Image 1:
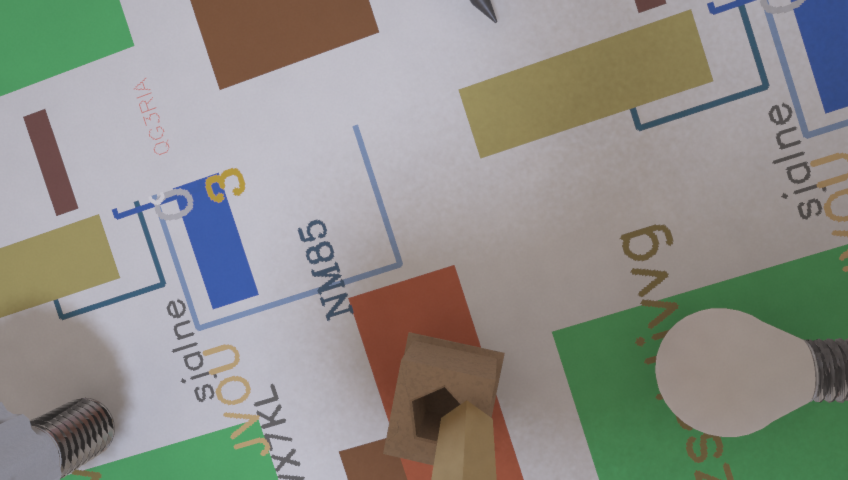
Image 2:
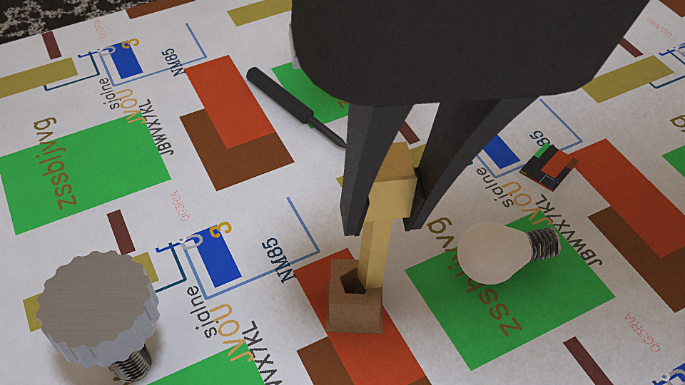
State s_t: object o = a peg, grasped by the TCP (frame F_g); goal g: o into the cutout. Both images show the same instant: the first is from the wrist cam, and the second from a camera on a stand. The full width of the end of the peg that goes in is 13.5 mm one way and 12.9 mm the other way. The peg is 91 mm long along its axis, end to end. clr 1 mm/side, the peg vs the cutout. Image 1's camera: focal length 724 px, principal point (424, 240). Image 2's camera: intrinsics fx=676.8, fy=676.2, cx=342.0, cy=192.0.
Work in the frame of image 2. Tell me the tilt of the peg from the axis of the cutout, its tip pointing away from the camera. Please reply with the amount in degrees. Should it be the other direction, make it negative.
0
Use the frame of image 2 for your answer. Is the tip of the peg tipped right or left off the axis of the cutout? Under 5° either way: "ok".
ok
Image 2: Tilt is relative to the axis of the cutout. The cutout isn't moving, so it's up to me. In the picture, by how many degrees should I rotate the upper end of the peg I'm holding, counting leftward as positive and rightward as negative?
2°
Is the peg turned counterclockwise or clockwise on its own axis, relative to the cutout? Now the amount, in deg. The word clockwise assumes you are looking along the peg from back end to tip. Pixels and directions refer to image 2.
counterclockwise, 11°
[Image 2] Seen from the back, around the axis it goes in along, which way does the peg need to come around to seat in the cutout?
Clockwise
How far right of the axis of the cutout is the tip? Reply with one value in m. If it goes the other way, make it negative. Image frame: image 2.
0.0079
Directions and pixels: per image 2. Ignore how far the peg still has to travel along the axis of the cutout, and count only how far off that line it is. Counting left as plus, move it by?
7.9 mm
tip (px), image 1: (466, 426)
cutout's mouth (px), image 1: (438, 417)
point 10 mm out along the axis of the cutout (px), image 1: (434, 429)
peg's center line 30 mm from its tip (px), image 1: (464, 470)
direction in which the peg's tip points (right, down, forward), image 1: [0.07, -0.07, 0.99]
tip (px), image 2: (371, 278)
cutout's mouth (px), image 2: (355, 281)
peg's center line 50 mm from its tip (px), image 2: (379, 220)
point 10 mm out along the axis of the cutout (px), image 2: (355, 271)
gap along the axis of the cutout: 0.0030 m
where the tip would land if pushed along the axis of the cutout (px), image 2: (370, 281)
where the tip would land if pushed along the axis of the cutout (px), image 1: (467, 423)
